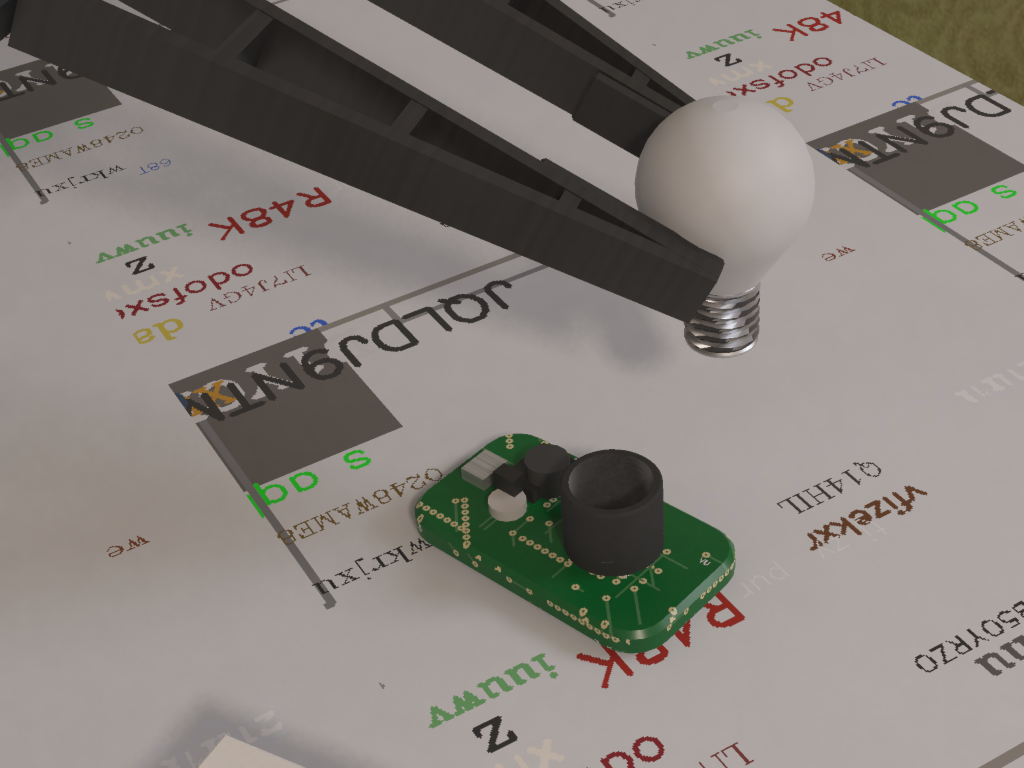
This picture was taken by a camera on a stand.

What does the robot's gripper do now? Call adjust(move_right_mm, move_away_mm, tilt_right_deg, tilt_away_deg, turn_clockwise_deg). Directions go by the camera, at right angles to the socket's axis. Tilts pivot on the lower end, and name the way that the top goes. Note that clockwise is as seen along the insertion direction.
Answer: adjust(-17.7, -15.1, -1, -2, 0)
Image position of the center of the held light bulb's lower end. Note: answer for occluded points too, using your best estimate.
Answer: [721, 338]
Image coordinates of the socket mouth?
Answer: [611, 480]
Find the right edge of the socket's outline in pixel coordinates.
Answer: [653, 480]
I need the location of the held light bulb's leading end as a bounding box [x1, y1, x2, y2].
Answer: [684, 318, 758, 359]
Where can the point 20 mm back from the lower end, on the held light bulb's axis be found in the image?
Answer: [723, 229]
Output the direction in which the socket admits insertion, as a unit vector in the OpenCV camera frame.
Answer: [0.07, 0.79, 0.61]
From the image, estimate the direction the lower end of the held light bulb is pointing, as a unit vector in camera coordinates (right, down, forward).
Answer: [0.06, 0.81, 0.59]
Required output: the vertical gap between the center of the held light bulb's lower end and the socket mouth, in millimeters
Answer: 16.4 mm
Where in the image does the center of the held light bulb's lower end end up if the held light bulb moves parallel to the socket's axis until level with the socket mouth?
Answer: [720, 418]
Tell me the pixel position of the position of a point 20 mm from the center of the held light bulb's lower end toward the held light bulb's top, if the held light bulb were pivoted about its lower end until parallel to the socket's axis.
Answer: [722, 231]
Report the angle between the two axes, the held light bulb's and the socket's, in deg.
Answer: 2 degrees
